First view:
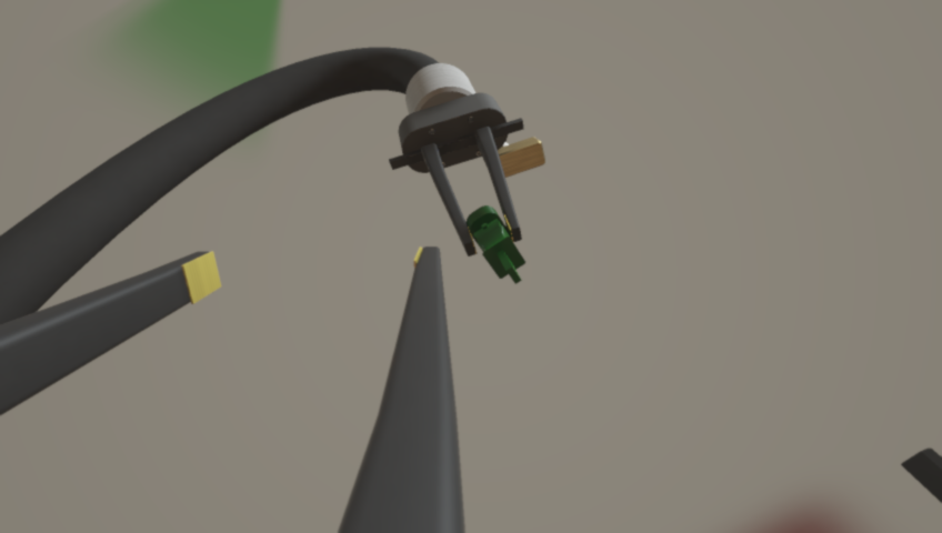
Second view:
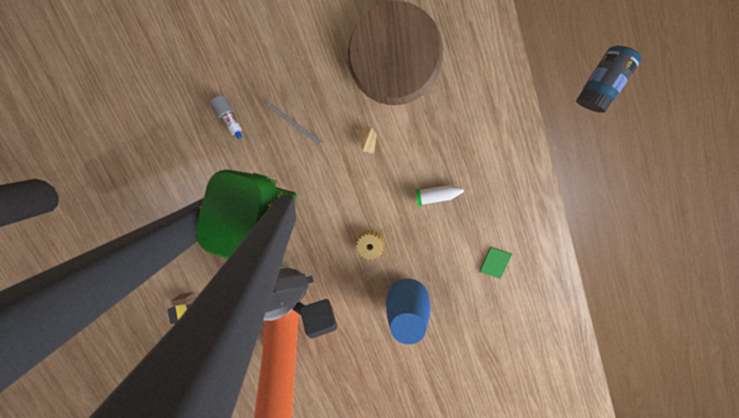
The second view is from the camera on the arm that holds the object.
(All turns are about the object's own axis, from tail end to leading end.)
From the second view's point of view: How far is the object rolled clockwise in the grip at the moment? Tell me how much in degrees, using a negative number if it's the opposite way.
17
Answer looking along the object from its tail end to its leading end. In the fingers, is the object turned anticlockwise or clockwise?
Clockwise
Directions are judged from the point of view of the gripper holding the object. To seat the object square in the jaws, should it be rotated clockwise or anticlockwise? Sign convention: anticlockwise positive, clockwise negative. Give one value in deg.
17
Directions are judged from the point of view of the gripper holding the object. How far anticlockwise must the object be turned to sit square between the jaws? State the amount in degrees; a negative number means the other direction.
17
